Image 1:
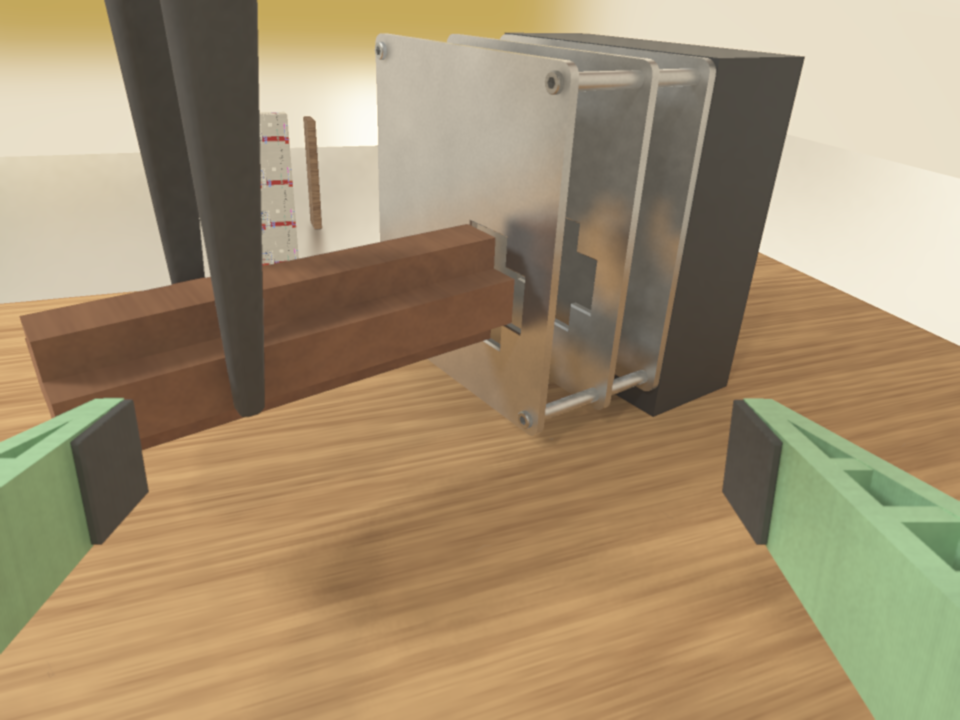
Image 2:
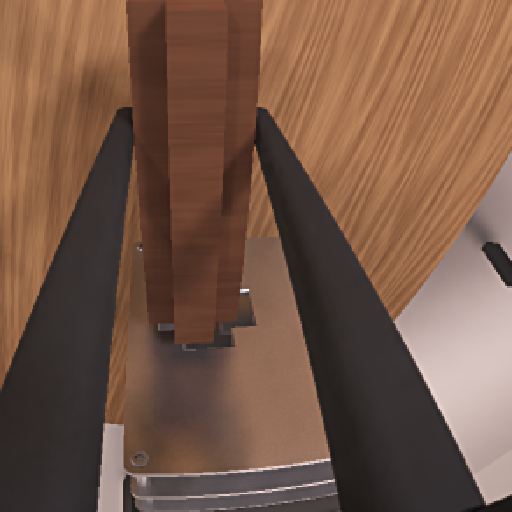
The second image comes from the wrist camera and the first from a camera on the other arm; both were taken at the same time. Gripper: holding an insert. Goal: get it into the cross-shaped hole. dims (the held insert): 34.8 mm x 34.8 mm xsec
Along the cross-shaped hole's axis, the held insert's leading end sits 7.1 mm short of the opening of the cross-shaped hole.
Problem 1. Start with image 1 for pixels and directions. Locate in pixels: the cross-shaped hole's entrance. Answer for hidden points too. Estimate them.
(484, 286)
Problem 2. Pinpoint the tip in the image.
(479, 282)
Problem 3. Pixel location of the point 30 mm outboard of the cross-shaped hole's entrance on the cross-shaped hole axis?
(408, 303)
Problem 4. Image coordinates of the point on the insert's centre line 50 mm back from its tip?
(338, 319)
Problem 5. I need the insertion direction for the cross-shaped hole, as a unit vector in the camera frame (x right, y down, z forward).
[0.81, -0.24, 0.53]
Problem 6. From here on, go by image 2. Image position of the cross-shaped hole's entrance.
(205, 309)
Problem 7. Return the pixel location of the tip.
(192, 308)
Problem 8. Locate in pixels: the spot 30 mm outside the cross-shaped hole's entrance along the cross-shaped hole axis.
(209, 261)
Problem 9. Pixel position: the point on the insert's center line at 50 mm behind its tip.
(193, 214)
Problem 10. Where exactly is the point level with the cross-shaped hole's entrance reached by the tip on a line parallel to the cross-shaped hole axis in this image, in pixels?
(191, 319)
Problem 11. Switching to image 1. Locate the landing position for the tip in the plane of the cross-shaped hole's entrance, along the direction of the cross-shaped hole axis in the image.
(496, 278)
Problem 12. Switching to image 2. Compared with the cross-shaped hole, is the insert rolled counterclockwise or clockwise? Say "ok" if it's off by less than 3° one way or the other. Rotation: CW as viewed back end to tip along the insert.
ok
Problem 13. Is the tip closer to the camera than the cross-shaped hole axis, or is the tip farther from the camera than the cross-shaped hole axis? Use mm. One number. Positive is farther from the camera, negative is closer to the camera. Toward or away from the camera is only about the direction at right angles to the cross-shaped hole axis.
-5.6
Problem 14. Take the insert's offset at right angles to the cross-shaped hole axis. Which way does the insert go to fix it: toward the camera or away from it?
Away from the camera, 5.6 mm.
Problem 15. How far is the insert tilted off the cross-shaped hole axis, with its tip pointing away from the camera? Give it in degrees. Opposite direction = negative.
-1
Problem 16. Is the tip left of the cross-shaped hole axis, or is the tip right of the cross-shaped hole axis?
Left
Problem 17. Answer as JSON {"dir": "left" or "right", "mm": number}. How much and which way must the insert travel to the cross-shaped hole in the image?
{"dir": "right", "mm": 5.5}
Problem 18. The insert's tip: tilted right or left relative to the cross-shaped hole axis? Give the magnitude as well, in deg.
Right, 1°
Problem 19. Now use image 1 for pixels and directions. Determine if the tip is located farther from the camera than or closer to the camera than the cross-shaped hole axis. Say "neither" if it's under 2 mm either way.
Closer
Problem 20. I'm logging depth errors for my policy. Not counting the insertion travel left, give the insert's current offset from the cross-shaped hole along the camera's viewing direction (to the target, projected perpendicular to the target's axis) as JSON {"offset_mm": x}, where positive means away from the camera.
{"offset_mm": -7.7}
